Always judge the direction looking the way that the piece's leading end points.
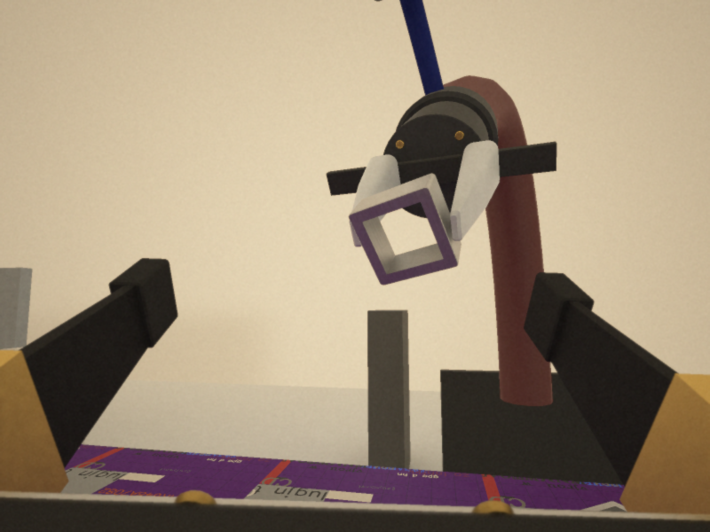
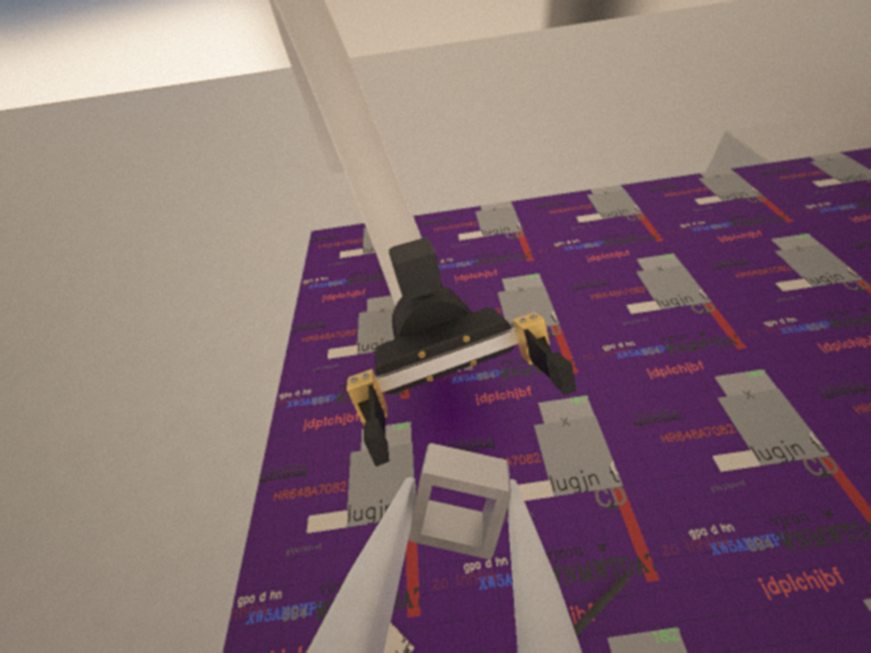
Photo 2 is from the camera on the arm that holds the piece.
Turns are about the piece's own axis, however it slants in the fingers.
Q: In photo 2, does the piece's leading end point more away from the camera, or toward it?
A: Away
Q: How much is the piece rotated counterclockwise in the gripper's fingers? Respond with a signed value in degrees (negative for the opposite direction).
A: -14
